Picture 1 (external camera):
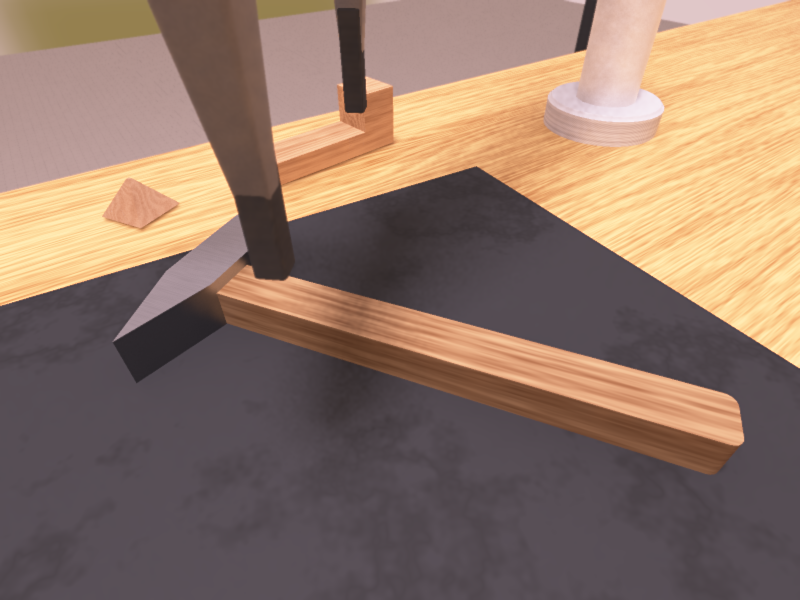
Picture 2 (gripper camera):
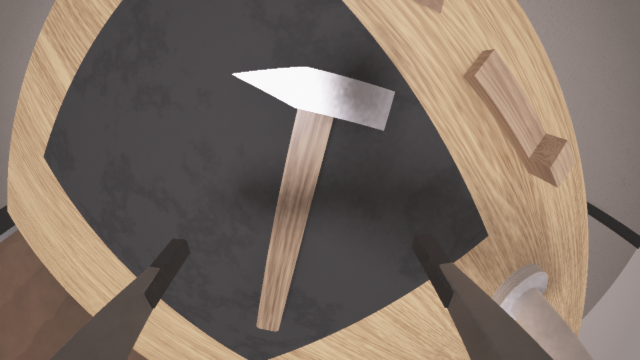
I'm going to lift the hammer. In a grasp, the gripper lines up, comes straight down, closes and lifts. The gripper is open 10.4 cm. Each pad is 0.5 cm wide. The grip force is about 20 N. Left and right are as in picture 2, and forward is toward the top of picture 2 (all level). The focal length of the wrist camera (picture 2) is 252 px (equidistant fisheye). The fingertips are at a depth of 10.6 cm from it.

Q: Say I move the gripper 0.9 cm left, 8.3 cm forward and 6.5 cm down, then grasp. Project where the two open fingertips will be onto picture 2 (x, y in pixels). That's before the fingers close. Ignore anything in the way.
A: (206, 72) and (371, 61)

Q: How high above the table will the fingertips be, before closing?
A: 1.4 cm

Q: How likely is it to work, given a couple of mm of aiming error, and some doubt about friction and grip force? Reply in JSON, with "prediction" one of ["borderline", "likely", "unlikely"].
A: {"prediction": "unlikely"}

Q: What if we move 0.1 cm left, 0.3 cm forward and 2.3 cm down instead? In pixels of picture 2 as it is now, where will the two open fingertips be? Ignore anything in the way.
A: (204, 218) and (398, 213)

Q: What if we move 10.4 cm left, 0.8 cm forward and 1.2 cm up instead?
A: (50, 226) and (170, 240)
